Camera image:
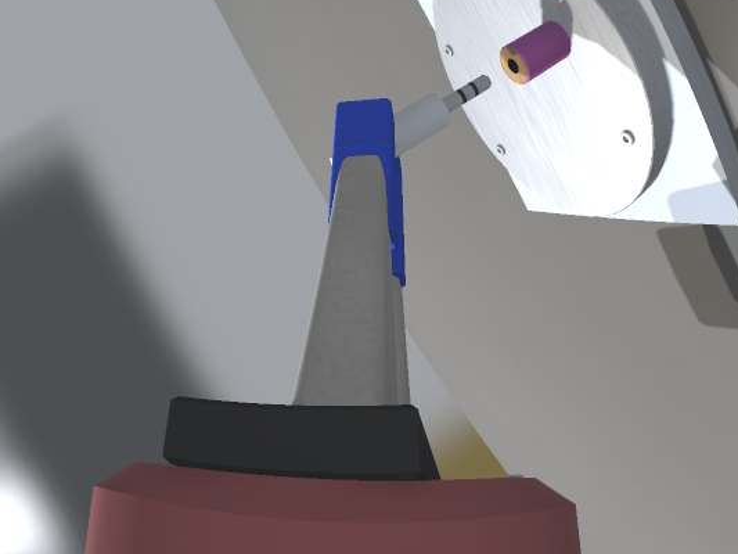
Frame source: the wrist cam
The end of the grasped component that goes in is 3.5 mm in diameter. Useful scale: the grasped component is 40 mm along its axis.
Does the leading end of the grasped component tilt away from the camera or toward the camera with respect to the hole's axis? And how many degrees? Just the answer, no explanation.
toward, 1°
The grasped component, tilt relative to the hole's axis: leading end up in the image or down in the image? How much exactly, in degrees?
0°
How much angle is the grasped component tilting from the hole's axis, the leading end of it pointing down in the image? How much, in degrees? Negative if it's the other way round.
0
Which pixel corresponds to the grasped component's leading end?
(487, 80)
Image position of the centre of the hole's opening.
(513, 66)
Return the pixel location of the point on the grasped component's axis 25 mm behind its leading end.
(398, 133)
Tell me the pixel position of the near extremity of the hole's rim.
(517, 63)
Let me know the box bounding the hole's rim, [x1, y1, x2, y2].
[507, 58, 519, 73]
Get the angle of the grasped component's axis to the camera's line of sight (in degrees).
62°
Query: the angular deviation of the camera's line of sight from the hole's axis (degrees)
58°
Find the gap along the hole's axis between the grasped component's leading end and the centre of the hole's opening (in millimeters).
7.9 mm
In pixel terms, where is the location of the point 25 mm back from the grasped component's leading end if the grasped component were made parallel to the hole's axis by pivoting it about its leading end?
(398, 133)
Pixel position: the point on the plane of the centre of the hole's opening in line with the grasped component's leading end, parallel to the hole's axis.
(512, 65)
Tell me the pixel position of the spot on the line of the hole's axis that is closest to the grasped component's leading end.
(488, 81)
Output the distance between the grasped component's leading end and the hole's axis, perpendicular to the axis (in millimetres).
0.2 mm
